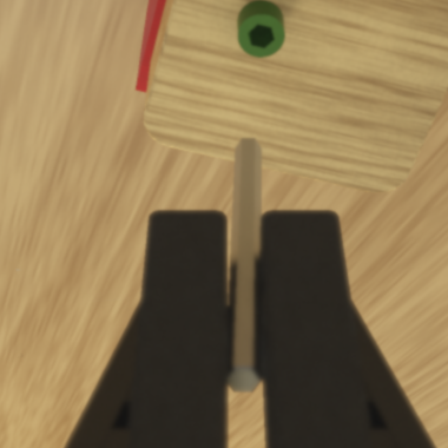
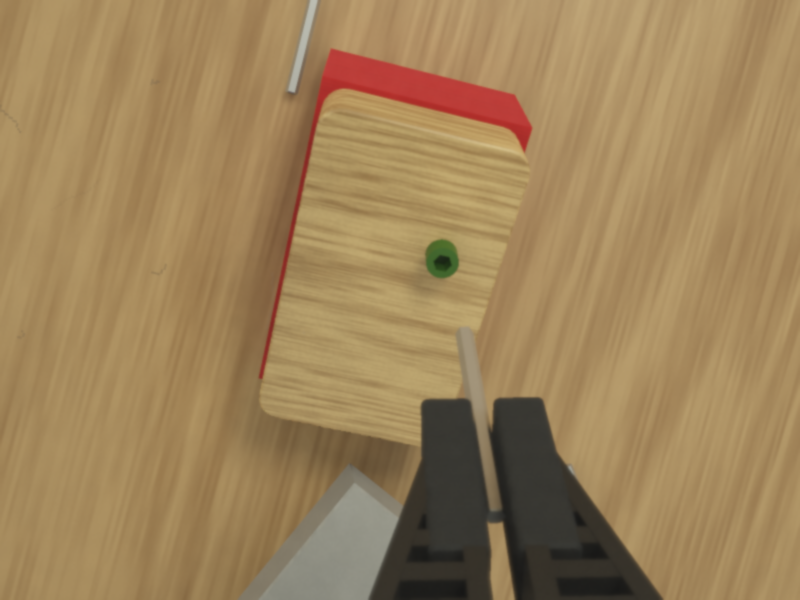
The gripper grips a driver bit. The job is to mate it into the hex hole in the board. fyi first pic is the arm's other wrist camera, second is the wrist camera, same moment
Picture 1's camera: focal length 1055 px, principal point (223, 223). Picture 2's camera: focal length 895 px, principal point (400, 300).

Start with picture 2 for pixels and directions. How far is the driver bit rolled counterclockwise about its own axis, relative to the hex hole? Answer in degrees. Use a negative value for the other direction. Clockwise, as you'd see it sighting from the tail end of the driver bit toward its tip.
15
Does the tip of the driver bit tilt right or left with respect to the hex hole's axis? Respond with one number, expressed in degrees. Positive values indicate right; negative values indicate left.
0
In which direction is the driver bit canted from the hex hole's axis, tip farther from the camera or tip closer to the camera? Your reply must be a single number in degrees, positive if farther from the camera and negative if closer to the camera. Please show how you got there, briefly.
Tip at (464, 332)
30 mm back along its center line: (482, 438)
If it were straight, that would be at (478, 422)
The difference has a component of 17.7 px farther from the camera
At about 5.19 px/mm, that's 17.7 / 5.19 = 3.4 mm
Its tail end leans asin(3.4 / 30) = 7° that way, so its tip points closer to the camera
Answer: -7
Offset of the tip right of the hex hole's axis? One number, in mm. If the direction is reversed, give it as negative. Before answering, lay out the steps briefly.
Tip at (464, 332), hex hole at (442, 263)
Gap along the axis ≈ 31.6 mm
Pushed straight in, it lands at (453, 264)
Its miss has a component of 10.4 px right
Scale that way ≈ 4.55 px/mm
Offset = 10.4 / 4.55 = 2.3 mm
Answer: 2.3
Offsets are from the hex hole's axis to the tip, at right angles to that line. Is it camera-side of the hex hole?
No.
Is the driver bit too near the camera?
No
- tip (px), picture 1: (248, 147)
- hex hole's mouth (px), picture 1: (261, 36)
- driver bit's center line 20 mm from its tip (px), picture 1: (246, 227)
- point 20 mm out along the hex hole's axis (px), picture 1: (264, 103)
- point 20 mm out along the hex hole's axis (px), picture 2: (447, 303)
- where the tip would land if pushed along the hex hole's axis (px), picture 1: (245, 34)
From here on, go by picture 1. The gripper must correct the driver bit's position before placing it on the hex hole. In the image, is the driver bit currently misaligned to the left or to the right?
To the left
